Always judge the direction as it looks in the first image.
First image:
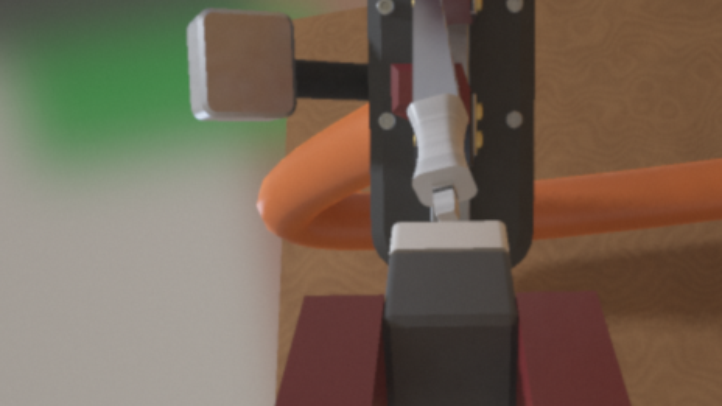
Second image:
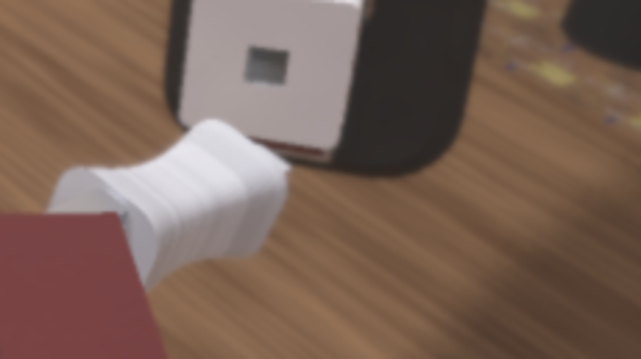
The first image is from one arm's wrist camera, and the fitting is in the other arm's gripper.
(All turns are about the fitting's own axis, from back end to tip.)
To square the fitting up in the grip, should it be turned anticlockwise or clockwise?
Clockwise
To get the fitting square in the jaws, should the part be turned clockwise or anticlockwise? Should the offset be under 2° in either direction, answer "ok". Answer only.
Clockwise
